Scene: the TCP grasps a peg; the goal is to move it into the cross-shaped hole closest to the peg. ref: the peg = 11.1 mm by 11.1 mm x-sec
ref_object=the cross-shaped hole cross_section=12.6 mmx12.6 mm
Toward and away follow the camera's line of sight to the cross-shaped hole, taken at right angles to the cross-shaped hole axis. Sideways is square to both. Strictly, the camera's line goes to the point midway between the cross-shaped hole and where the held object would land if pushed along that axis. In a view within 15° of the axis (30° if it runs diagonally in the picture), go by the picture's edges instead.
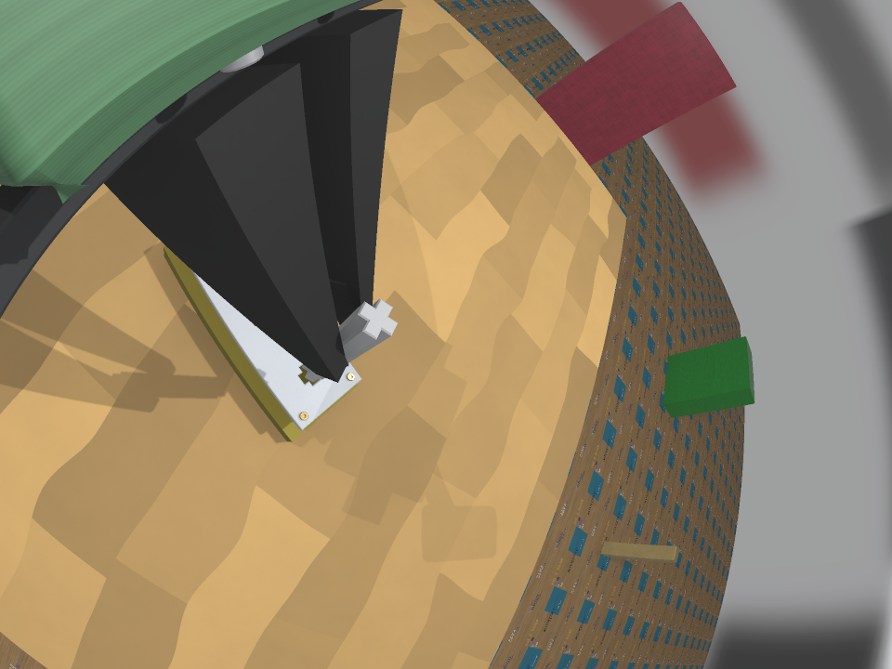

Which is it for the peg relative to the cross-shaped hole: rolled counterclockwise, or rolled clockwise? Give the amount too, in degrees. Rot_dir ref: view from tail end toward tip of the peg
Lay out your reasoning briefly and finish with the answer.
Across its tip, its midline runs from [304, 364] to [323, 375]
Matched to the cross-shaped hole, that would run from [307, 360] to [320, 378]
So it's rolled about 23° counterclockwise
Answer: counterclockwise, 23°

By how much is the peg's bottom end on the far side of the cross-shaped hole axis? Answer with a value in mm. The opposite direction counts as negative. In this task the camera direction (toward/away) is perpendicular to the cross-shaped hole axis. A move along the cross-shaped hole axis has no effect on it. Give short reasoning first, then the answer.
Tip at [314, 369], cross-shaped hole at [310, 373]
Gap along the axis ≈ 36.3 mm
Pushed straight in, it lands at [294, 380]
Its miss has a component of 16.7 px towards the camera
Scale that way ≈ 1.7 px/mm
Offset = 16.7 / 1.7 = 9.8 mm
Answer: -9.8

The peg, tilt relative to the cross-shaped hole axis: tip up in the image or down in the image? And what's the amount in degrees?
down, 3°

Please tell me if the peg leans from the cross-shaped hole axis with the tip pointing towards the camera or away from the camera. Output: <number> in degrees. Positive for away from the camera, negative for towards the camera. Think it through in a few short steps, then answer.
If it were straight, the peg would be seen about 20° from end-on
It's seen about 16° from end-on
Its tail end leans 20 - 16 = 4° towards the camera, so its tip points away from the camera
Answer: 4
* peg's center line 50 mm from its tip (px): [344, 344]
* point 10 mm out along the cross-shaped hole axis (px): [315, 370]
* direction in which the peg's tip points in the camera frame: [-0.52, 0.25, 0.82]
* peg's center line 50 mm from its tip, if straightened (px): [356, 347]
